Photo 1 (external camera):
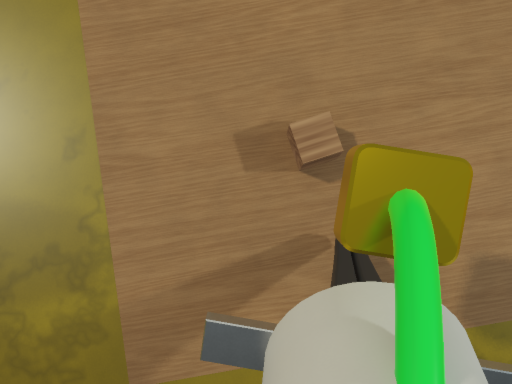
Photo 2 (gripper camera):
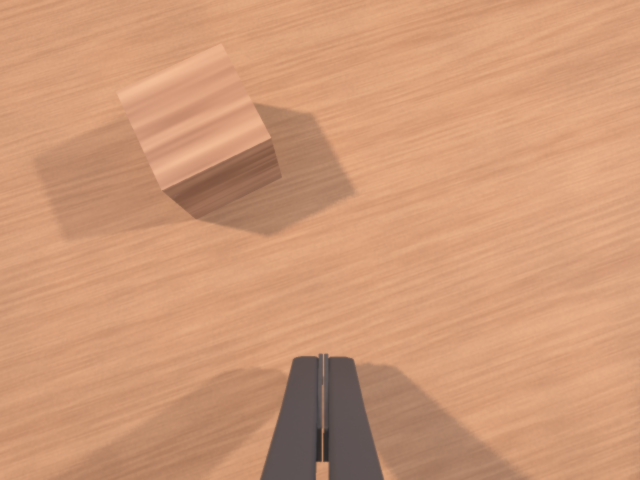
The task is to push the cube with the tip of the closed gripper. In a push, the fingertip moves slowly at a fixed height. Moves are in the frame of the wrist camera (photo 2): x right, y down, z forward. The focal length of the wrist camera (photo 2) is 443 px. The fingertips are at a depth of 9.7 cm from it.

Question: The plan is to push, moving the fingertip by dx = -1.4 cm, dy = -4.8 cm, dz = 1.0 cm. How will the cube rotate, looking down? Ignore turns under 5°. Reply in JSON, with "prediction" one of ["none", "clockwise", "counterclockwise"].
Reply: {"prediction": "counterclockwise"}
